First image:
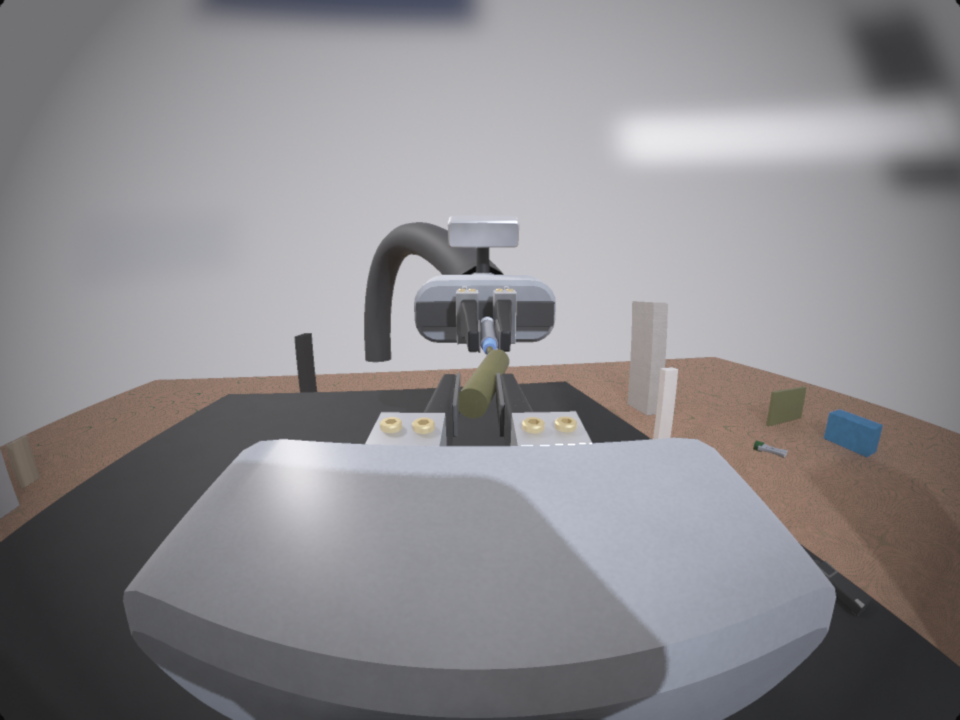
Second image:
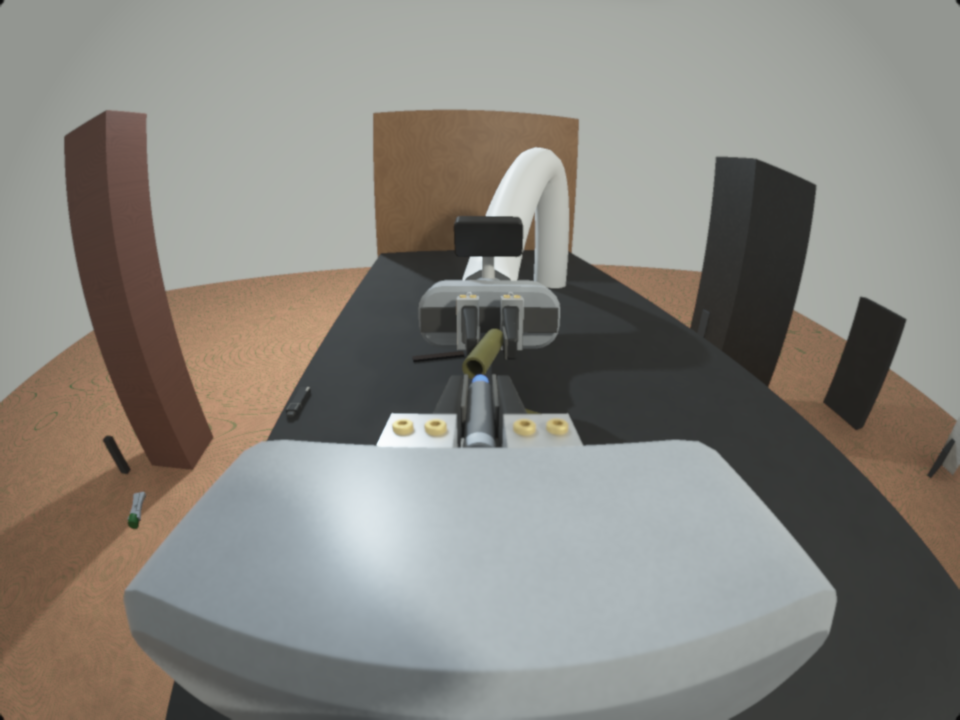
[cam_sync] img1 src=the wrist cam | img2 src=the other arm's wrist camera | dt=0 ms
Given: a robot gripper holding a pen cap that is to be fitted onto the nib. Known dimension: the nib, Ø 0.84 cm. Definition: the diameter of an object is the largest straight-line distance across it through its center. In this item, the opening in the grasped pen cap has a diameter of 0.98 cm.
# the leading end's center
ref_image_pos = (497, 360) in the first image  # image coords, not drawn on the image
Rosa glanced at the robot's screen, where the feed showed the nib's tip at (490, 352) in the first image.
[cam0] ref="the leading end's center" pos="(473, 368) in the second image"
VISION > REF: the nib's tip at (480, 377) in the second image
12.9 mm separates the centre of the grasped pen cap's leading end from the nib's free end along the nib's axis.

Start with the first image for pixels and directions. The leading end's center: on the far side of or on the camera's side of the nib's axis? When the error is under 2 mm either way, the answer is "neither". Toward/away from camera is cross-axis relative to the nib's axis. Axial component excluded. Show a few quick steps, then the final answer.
The first image: leading end at (497, 360), nib at (490, 352)
The second image: leading end at (473, 368), nib at (480, 377)
Let g be the gap along the axis, d the offset away from the first image's camera, and s the offset to the right in the first image
s ≈ 3.5 mm
In the first image it looks 4.5 mm out along the axis: 0.31 g + 0.95 d - 0.03 s = 4.5
In the second image it looks 4.5 mm out along the axis: 0.36 g - 0.92 d + 0.11 s = 4.5
Solving: g = 13.0 mm, d = 0.6 mm
So: neither

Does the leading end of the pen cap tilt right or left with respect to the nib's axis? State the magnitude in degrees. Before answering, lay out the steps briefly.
Leading end at (497, 360)
50 mm back along its center line: (475, 397)
If it were straight, that would be at (503, 401)
The difference has a component of 27.8 px left
At about 2.49 px/mm, that's 27.8 / 2.49 = 11.2 mm
Its tail end leans asin(11.2 / 50) = 13° that way, so its leading end points right
So: Right, 13°

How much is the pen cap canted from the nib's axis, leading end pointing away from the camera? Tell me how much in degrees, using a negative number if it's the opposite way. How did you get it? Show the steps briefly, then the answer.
Leading end at (497, 360)
50 mm back along its center line: (475, 397)
If it were straight, that would be at (503, 401)
The difference has a component of 6.0 px towards the camera
At about 2.25 px/mm, that's 6.0 / 2.25 = 2.7 mm
Its tail end leans asin(2.7 / 50) = 3° that way, so its leading end points away from the camera
So: 3

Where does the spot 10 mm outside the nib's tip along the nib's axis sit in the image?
(490, 358)

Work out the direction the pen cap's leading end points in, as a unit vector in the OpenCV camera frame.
[0.22, -0.29, 0.93]

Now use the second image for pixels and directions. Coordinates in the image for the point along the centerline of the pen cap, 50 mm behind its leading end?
(493, 341)

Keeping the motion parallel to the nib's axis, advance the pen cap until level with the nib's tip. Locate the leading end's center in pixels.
(473, 377)

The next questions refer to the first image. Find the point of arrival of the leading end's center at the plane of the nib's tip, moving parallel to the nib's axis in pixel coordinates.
(496, 353)
